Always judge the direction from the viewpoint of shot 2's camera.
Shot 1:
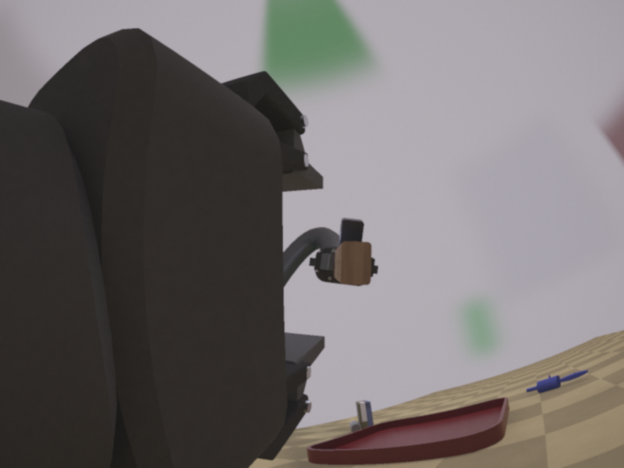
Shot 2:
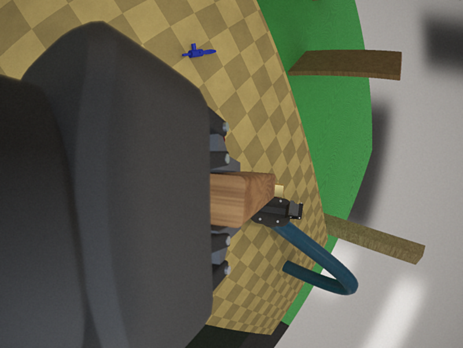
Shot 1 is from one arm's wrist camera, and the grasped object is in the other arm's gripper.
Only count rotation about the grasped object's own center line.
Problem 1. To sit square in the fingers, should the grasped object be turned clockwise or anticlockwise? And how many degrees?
6 deg anticlockwise
